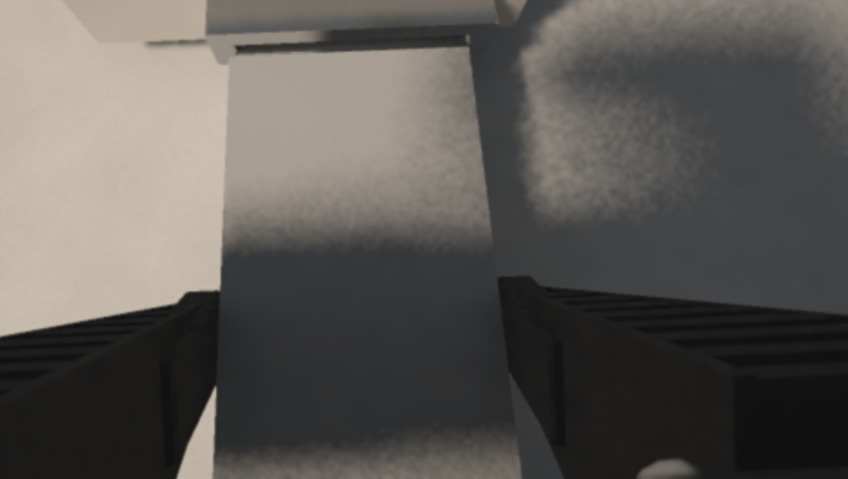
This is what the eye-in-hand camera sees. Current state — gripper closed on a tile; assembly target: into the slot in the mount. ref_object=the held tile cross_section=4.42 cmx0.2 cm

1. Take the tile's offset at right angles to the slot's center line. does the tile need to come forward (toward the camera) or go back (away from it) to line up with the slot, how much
back, 2.9 mm
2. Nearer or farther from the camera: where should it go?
farther
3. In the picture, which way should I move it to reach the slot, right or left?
right
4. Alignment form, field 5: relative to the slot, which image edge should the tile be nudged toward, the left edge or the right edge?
Right edge
